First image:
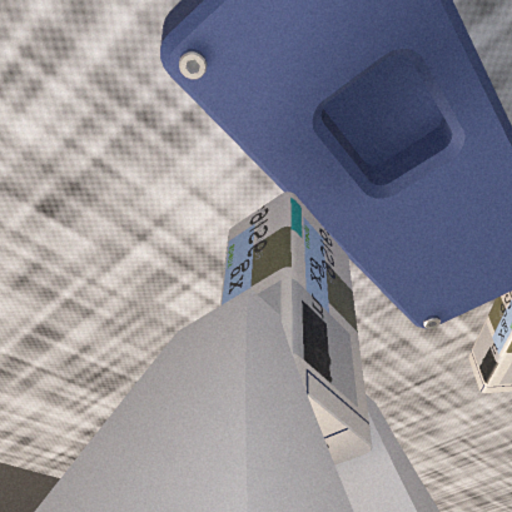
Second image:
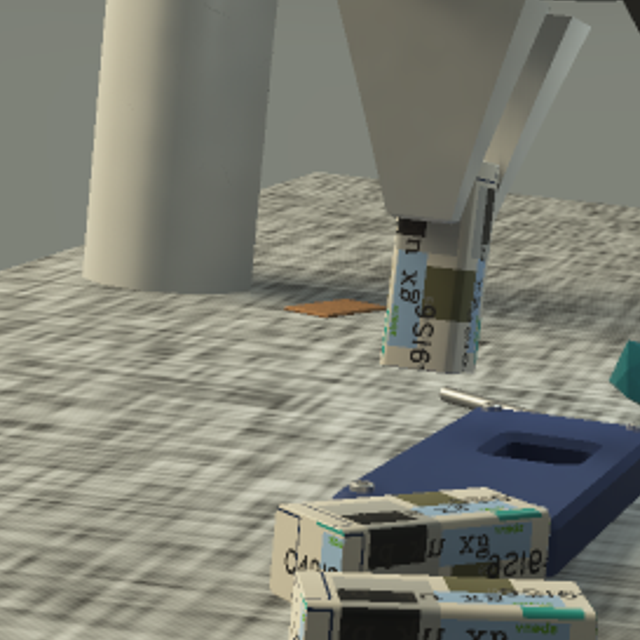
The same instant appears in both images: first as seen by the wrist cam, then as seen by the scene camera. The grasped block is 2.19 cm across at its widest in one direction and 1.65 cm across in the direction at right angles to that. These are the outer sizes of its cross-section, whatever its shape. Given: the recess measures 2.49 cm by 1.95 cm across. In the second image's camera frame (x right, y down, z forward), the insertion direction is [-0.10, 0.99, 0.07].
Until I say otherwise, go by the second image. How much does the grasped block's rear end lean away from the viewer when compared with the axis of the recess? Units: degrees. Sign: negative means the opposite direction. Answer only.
7

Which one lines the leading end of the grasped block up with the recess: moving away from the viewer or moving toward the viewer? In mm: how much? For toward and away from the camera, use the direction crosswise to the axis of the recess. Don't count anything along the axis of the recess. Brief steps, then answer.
The second image: tip at (428, 368), recess at (540, 448)
The first image: tip at (289, 245), recess at (390, 132)
Let g be the gap along the axis, d the offset away from the second image's camera, and s the offset to the right in the second image
s ≈ -25.9 mm
In the second image it looks 14.9 mm out along the axis: 0.98 g + 0.2 d = 14.9
In the first image it looks 12.5 mm out along the axis: 0.58 g - 0.73 d - 0.36 s = 12.5
Solving: g = 13.8 mm, d = 6.7 mm
So: 6.7 mm toward

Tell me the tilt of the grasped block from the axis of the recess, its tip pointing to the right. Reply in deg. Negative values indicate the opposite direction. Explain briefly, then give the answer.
Tip at (428, 368)
30 mm back along its center line: (444, 232)
If it were straight, that would be at (440, 232)
The difference has a component of 3.7 px to the right
At about 4.58 px/mm, that's 3.7 / 4.58 = 0.8 mm
Its rear end leans asin(0.8 / 30) = 2° that way, so its tip points to the left
So: -2

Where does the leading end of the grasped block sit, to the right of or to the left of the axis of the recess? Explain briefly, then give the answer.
Tip at (428, 368), recess at (540, 448)
Gap along the axis ≈ 13.9 mm
Pushed straight in, it lands at (422, 431)
Its miss has a component of 118.7 px to the left
Scale that way ≈ 4.58 px/mm
Offset = 118.7 / 4.58 = 25.9 mm
So: Left

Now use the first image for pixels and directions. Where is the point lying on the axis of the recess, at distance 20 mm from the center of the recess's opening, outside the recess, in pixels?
(413, 196)

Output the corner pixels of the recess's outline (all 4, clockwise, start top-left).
(315, 117), (405, 52), (460, 146), (378, 196)

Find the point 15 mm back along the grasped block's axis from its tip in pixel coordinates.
(290, 295)

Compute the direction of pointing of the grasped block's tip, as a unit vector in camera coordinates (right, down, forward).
[0.00, -0.73, 0.68]

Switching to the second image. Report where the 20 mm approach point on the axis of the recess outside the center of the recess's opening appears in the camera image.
(548, 357)

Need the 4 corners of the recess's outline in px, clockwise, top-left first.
(481, 452), (511, 432), (596, 444), (570, 464)

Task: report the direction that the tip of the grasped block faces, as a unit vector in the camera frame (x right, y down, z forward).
[-0.12, 0.99, -0.06]

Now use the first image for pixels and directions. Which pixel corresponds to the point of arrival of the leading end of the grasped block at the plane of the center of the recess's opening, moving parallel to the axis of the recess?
(284, 202)
